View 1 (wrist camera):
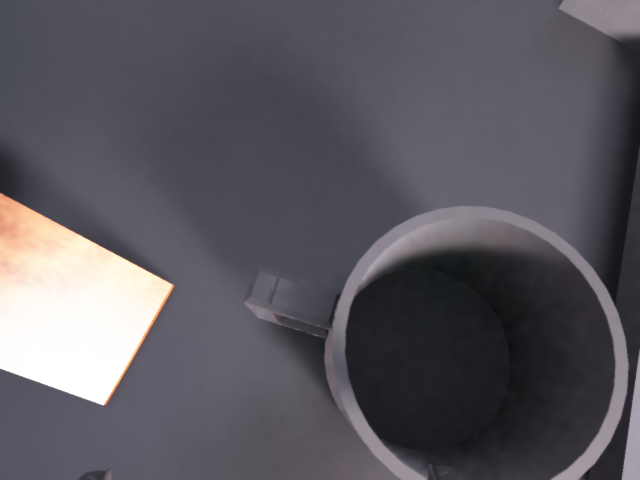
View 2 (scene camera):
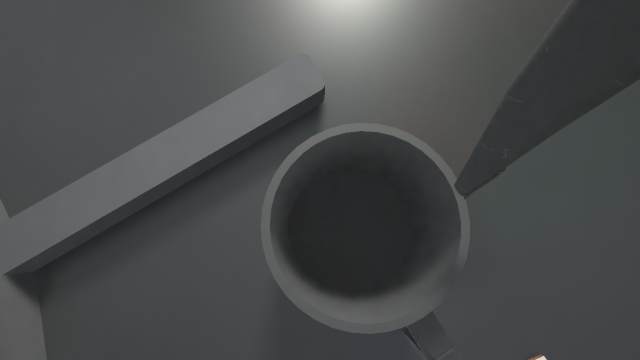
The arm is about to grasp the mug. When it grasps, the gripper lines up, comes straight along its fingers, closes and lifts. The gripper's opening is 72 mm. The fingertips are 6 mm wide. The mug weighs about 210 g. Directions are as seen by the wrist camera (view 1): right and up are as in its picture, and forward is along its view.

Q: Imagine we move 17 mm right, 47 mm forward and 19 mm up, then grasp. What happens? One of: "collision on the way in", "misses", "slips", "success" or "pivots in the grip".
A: success

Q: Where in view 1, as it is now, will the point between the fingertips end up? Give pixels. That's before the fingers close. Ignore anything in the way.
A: (338, 349)
